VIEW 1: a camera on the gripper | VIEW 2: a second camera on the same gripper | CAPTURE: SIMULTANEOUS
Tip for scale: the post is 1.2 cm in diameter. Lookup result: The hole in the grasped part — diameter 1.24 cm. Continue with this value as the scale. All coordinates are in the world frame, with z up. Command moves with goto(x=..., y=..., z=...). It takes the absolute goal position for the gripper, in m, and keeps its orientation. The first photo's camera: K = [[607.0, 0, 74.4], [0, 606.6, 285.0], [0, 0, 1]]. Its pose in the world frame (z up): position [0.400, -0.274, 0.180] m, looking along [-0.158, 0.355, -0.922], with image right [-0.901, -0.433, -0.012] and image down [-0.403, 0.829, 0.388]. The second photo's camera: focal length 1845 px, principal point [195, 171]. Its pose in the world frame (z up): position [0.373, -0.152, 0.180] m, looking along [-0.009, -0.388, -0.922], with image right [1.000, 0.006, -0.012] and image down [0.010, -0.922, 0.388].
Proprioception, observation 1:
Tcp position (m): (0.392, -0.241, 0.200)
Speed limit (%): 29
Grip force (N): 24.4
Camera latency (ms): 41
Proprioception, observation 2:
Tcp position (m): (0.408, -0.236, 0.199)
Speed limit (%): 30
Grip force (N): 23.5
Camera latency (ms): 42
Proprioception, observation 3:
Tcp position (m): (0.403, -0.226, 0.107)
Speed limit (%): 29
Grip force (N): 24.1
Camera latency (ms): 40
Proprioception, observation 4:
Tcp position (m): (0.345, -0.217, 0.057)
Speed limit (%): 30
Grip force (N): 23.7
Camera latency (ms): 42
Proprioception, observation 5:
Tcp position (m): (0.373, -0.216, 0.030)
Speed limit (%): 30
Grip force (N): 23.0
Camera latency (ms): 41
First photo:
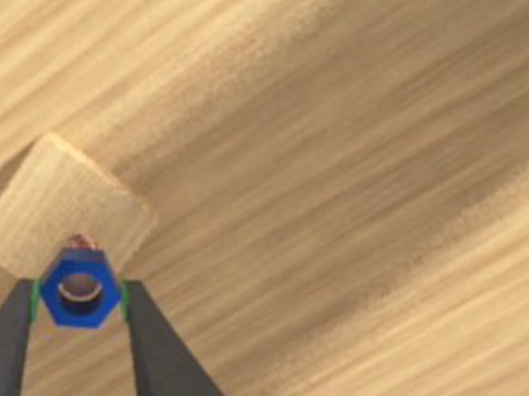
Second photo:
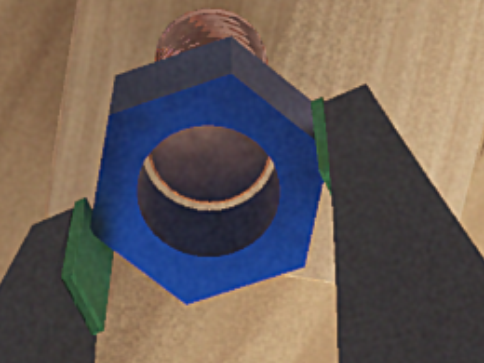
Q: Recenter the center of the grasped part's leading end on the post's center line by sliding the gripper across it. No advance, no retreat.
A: goto(x=0.373, y=-0.216, z=0.030)

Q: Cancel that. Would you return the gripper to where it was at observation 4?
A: goto(x=0.345, y=-0.217, z=0.057)
